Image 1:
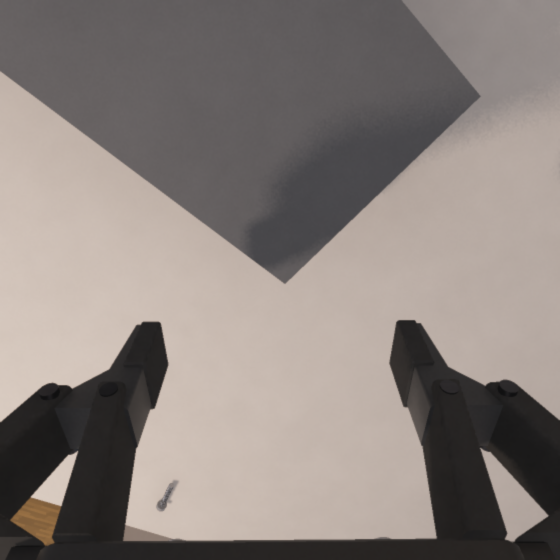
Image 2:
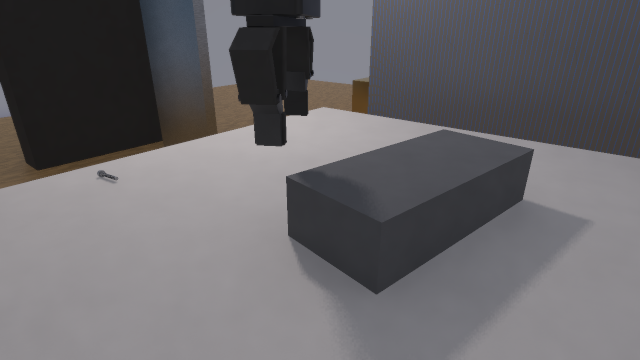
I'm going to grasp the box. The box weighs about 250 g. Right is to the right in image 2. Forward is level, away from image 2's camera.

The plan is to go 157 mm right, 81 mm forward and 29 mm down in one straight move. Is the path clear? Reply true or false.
true
